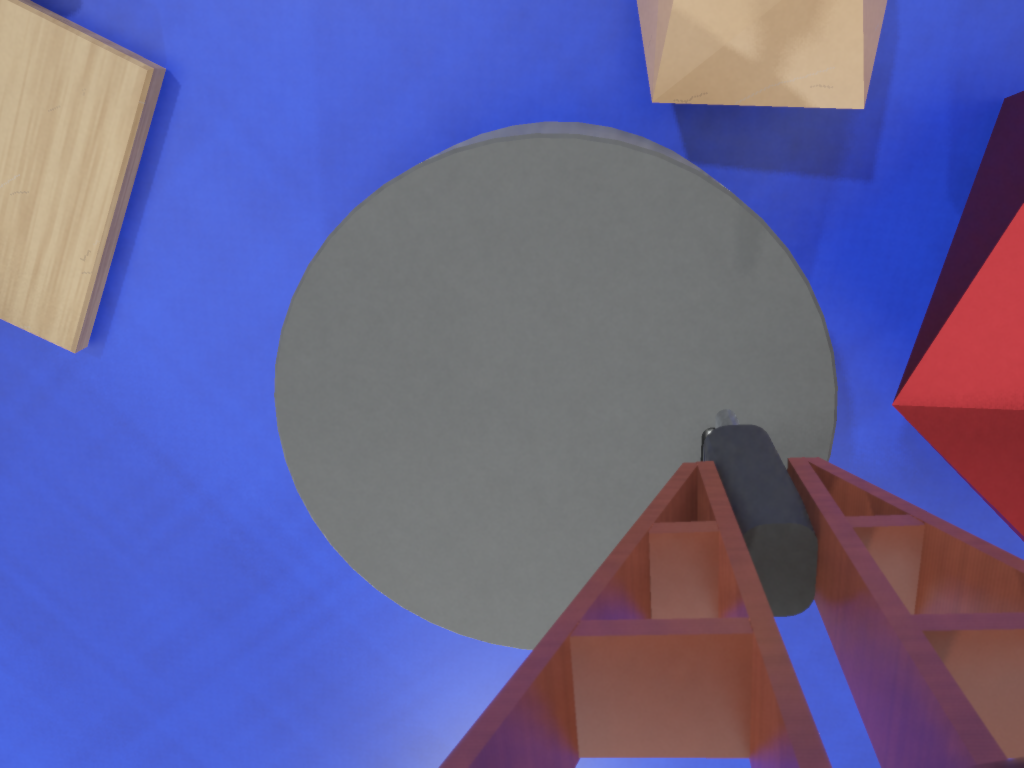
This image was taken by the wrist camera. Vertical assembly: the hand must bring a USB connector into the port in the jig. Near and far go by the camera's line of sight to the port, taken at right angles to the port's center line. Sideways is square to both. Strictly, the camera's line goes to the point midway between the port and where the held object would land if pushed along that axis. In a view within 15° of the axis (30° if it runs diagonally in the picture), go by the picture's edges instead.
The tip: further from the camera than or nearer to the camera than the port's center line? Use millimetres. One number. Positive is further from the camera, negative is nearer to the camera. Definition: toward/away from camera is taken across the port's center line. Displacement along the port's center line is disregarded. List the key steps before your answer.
Tip at (725, 439), port at (711, 455)
Gap along the axis ≈ 11.3 mm
Pushed straight in, it lands at (711, 404)
Its miss has a component of 48.9 px nearer to the camera
Scale that way ≈ 6.58 px/mm
Offset = 48.9 / 6.58 = 7.4 mm
Answer: -7.4

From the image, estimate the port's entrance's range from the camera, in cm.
11.4 cm

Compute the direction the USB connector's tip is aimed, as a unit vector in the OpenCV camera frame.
[0.09, -0.37, 0.92]
